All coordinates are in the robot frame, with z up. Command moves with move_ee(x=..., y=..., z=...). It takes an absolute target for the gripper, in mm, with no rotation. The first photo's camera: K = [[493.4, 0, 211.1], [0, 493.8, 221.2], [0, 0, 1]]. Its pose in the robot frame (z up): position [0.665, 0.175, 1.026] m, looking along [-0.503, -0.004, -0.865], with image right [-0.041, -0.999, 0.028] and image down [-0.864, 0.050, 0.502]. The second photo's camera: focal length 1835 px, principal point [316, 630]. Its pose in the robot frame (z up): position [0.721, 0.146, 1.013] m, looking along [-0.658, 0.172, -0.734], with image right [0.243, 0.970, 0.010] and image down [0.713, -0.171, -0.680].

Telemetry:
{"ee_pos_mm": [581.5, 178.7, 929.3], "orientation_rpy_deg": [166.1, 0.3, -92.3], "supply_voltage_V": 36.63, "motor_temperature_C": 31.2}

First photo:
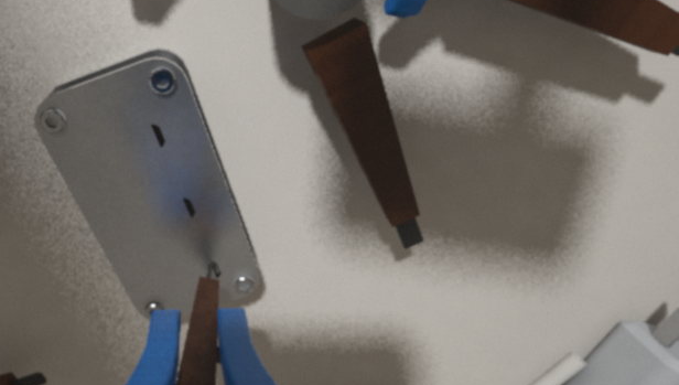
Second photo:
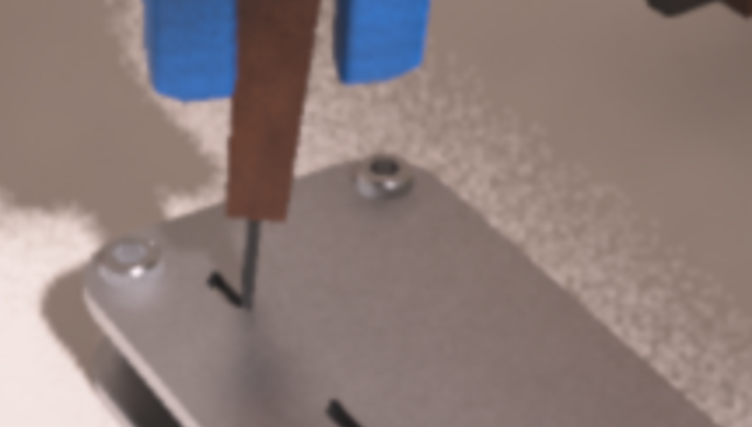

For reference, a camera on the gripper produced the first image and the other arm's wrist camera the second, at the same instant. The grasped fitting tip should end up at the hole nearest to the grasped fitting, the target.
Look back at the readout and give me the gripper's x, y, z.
[581.5, 178.7, 929.3]

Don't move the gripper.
move_ee(x=581.5, y=178.7, z=929.3)

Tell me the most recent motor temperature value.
31.2 C
